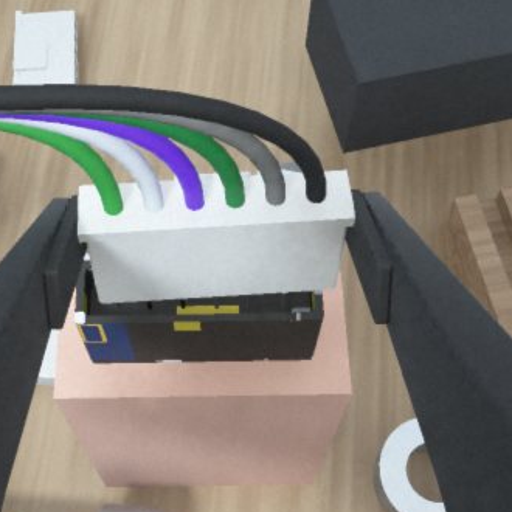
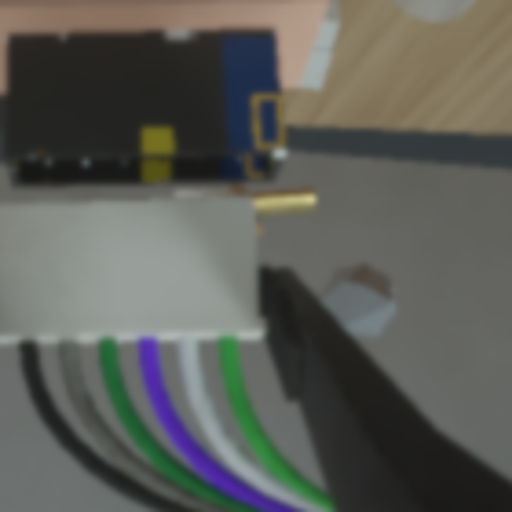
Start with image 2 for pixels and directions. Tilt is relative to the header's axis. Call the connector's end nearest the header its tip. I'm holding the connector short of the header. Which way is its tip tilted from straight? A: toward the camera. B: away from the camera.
A
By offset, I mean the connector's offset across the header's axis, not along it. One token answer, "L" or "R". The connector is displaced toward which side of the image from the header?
L
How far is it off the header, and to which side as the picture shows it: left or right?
3.1 mm to the left
